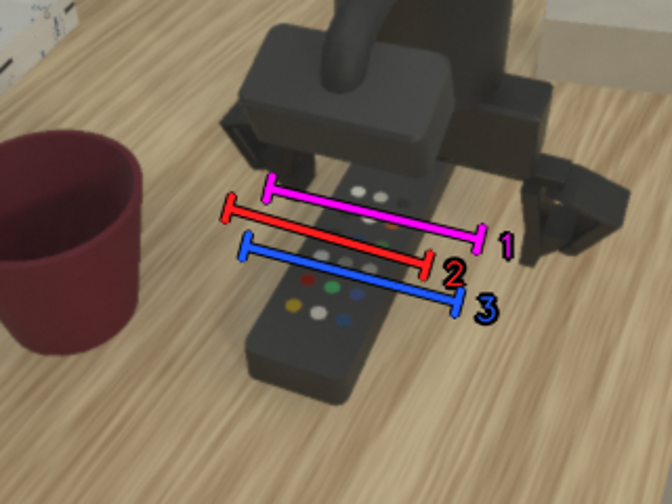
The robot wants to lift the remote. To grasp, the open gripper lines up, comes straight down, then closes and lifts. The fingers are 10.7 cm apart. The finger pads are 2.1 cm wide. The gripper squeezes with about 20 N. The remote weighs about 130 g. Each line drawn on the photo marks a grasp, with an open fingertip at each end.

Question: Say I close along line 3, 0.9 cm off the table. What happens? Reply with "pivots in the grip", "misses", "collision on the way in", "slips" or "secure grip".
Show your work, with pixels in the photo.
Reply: Open fingertips: (245, 246) and (457, 302)
Way in: clear.
The fingers overlap it by 1.1 cm from their tips.
Width at the pads: 4.7 cm
Once gripped, the pads press on it head-on.
Weight: about 130 g
Center of mass: (366, 237), 2.5 cm horizontally from the middle of where it's gripped
The pads can hold that.
Answer: secure grip
